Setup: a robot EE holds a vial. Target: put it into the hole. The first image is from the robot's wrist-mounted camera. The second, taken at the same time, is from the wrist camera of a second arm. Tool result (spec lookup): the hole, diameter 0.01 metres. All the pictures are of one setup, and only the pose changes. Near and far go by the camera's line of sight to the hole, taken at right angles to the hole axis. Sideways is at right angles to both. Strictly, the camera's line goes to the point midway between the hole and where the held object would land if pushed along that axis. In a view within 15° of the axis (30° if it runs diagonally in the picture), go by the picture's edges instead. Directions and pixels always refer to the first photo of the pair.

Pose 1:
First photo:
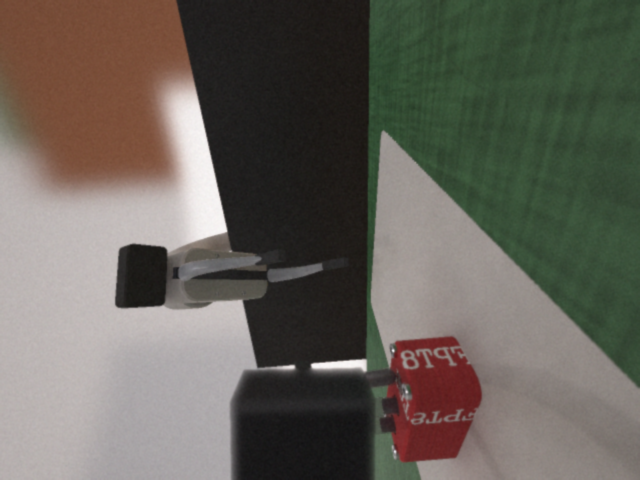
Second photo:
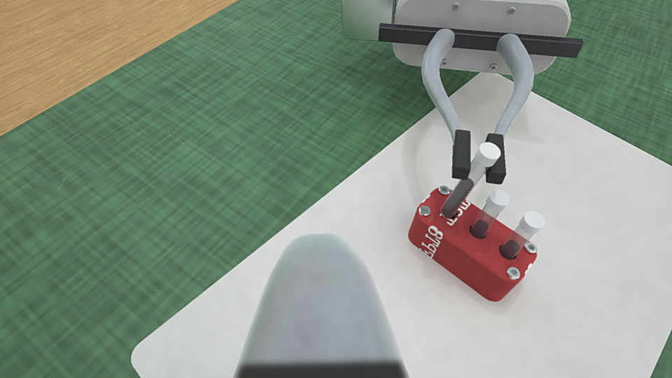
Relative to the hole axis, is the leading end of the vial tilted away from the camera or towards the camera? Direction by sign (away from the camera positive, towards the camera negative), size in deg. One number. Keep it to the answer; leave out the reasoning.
-4

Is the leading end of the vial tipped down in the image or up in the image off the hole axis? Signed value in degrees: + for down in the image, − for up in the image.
-4

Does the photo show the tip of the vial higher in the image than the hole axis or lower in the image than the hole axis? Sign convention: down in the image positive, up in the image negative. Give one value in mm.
-4

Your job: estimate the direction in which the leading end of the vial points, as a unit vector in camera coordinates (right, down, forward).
[0.98, -0.17, -0.04]

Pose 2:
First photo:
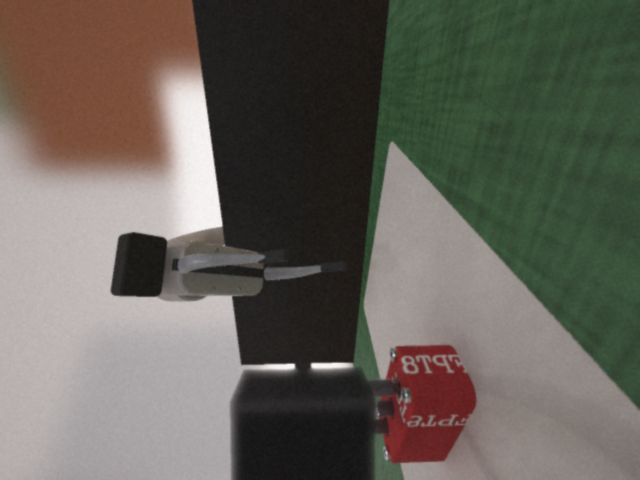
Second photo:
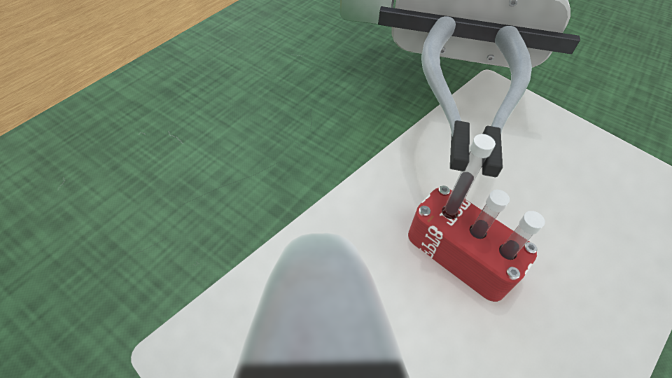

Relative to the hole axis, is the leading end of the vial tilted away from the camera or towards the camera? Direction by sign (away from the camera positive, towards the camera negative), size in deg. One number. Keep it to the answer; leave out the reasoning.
0

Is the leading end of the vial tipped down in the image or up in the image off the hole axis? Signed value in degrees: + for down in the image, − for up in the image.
0

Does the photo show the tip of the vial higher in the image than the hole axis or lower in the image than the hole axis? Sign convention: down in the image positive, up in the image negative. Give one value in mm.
0

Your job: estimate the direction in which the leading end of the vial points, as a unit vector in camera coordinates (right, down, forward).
[1.00, -0.01, 0.04]

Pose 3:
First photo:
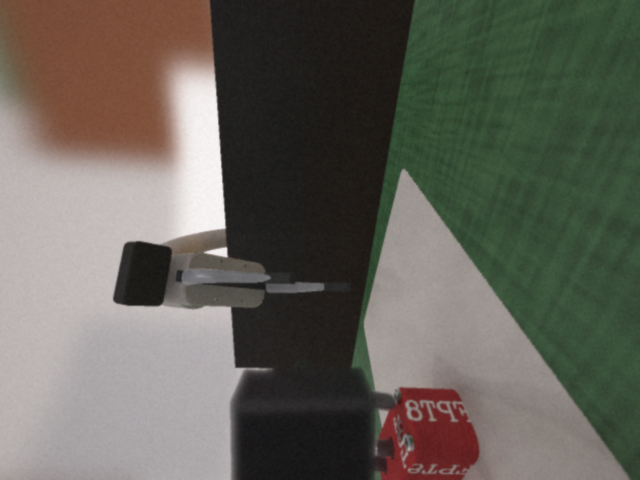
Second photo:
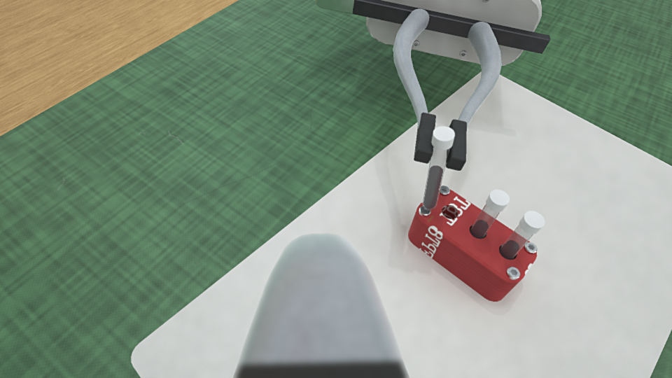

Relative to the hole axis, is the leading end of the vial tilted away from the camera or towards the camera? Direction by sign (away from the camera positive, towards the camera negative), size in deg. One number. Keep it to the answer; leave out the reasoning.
3

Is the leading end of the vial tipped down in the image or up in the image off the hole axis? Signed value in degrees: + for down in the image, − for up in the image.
5

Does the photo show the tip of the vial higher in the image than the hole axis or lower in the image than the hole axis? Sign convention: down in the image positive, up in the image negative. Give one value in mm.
-12

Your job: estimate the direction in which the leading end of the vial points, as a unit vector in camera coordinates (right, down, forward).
[0.99, 0.16, 0.04]
